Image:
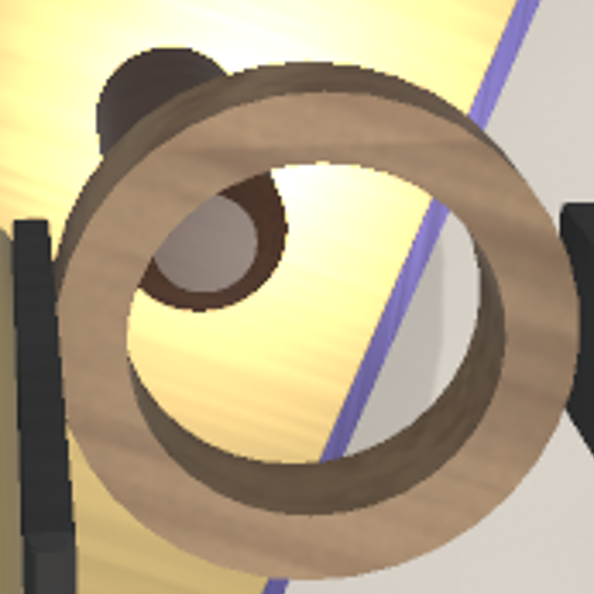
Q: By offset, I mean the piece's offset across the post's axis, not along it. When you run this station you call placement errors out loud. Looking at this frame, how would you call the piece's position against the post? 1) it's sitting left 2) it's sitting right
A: 2

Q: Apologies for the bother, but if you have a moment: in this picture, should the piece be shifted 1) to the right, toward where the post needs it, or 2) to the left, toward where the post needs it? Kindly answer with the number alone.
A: 2

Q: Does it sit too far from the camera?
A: Yes.

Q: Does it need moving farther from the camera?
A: No.
